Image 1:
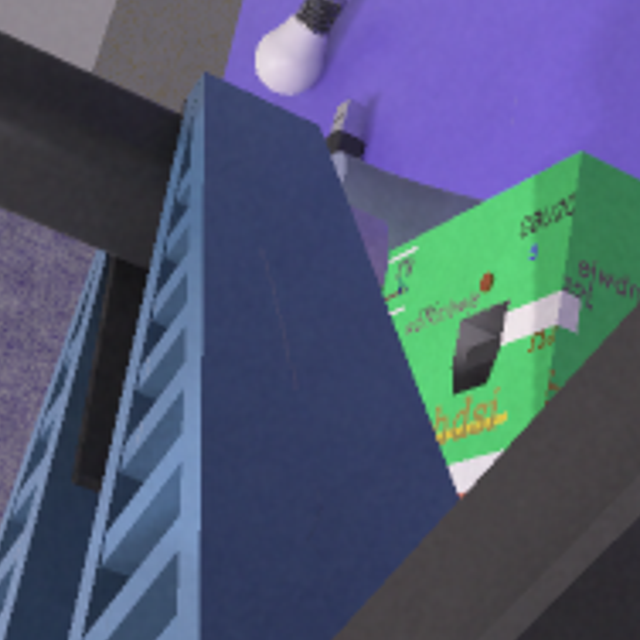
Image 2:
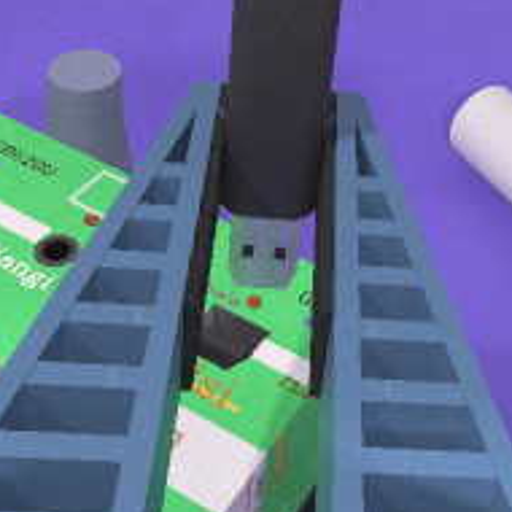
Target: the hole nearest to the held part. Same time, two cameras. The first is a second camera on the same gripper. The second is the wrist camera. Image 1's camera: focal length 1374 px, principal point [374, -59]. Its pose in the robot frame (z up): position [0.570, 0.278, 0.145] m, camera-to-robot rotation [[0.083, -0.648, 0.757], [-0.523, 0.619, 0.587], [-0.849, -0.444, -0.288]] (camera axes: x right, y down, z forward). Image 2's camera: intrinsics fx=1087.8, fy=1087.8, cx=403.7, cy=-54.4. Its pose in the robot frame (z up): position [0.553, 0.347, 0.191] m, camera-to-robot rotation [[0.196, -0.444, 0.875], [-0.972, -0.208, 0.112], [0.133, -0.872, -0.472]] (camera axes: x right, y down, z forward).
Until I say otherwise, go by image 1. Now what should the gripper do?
Roll the held part 29° clockwise, as seen from its tail end. Move the held part 1.7 mm toward the bottom of the picture and 4.1 mm further from the camera. Then slide it straight in.
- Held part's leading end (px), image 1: [367, 280]
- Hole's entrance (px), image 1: [476, 349]
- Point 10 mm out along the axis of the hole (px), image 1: [387, 310]
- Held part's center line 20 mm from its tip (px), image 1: [167, 192]
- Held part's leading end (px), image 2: [262, 265]
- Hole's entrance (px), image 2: [223, 338]
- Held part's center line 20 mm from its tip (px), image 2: [275, 128]
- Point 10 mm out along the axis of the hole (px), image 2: [228, 279]
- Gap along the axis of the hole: 14.8 mm
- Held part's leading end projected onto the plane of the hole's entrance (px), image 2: [254, 354]
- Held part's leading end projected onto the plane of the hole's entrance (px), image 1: [502, 340]
